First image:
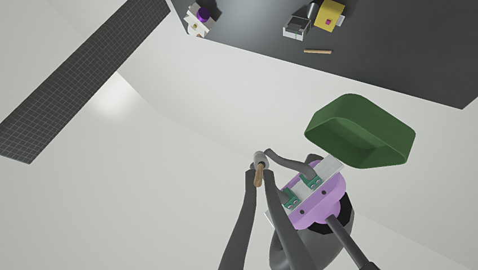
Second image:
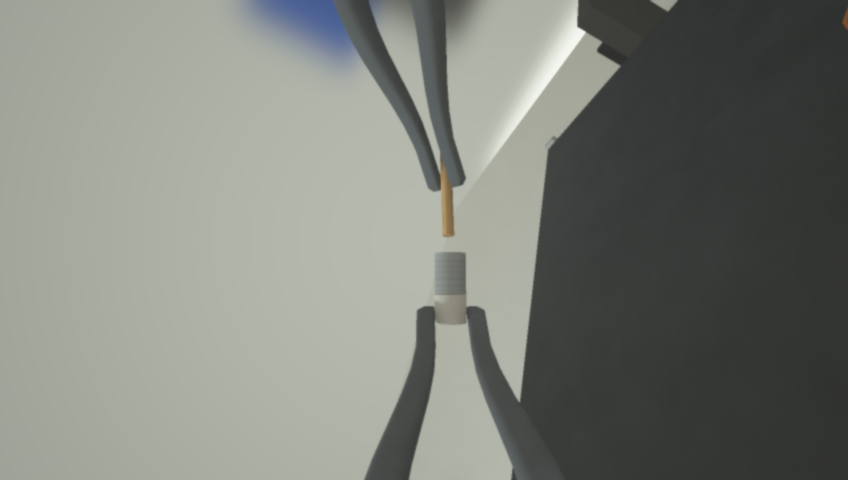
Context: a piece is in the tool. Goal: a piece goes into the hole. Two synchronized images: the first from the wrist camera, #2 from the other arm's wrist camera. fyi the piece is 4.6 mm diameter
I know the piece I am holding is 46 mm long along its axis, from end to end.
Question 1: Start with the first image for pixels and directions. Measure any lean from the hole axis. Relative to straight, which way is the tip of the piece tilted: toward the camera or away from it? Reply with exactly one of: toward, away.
away
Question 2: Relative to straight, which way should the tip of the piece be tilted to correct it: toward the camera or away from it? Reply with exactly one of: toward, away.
toward
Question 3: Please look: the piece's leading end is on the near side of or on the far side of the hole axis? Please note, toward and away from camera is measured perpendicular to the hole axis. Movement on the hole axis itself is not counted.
near side
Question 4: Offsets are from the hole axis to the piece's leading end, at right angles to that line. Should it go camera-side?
No.
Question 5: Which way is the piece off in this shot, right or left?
It's off to the left.
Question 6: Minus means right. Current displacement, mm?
1 mm
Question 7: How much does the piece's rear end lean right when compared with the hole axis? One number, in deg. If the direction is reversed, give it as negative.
-4.6
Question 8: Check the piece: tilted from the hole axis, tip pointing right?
yes
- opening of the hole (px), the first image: [261, 165]
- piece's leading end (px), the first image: [260, 166]
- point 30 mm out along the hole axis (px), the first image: [265, 177]
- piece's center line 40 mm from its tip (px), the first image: [258, 180]
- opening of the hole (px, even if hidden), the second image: [450, 253]
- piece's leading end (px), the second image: [448, 235]
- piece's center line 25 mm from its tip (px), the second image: [446, 175]
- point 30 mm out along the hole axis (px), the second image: [449, 175]
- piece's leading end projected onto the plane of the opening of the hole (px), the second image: [448, 253]
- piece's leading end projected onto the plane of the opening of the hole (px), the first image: [259, 164]
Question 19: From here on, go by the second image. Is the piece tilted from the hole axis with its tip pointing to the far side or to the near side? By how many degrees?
near side, 7.7°
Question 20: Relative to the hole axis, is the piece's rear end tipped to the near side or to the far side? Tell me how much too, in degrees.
far side, 7.7°
